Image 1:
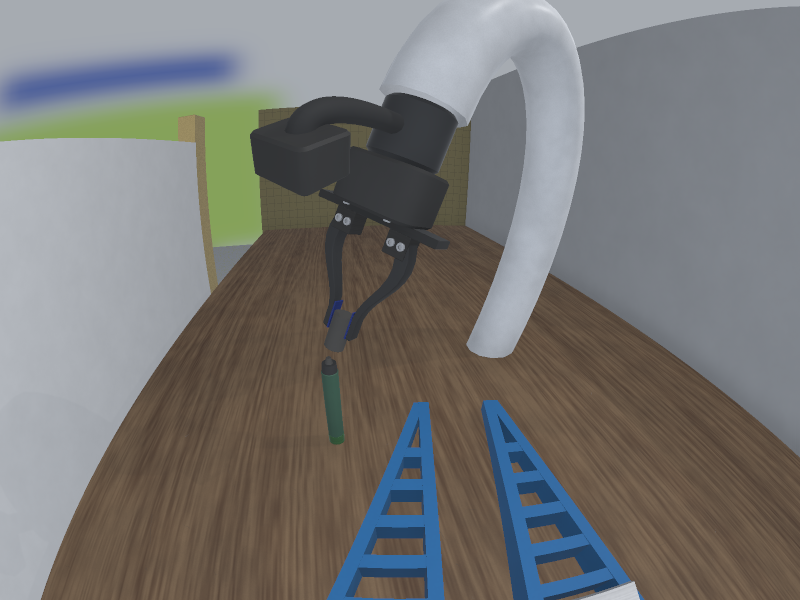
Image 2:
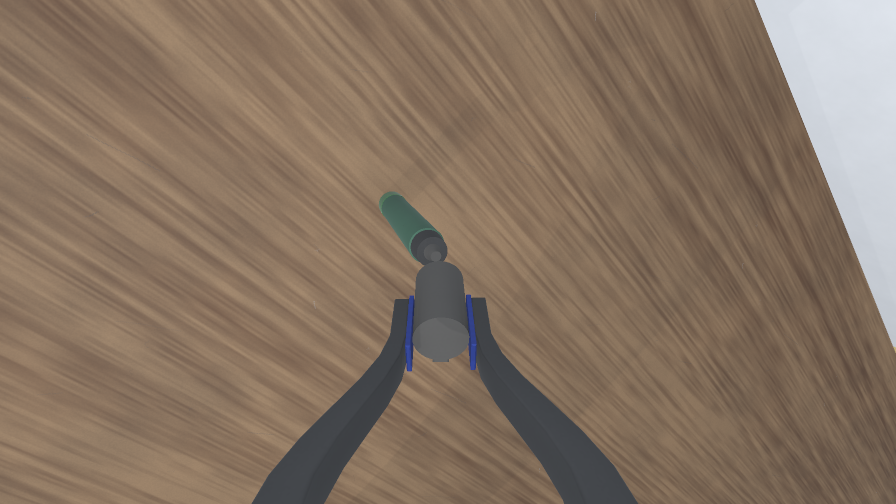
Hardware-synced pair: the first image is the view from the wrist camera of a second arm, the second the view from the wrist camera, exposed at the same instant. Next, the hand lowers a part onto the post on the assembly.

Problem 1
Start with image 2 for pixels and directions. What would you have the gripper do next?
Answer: Tilt the part's back end 15 degrees to the right and 13 degrees toward the top of the picture, pivoting on its leading end. Shift the part 0.8 mm to the right and 6.3 mm toward the top of the picture. Then push it straight on.
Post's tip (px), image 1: (328, 357)
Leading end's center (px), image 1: (333, 346)
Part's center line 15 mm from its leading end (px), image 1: (339, 330)
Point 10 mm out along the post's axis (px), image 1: (327, 346)
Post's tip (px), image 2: (436, 256)
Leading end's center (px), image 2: (439, 280)
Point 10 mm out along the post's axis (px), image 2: (443, 265)
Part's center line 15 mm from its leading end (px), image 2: (440, 308)
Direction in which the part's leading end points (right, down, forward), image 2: [-0.03, -0.52, 0.85]
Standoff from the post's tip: 7.4 mm
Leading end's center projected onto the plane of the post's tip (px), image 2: (434, 273)
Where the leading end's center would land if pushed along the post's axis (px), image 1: (334, 354)
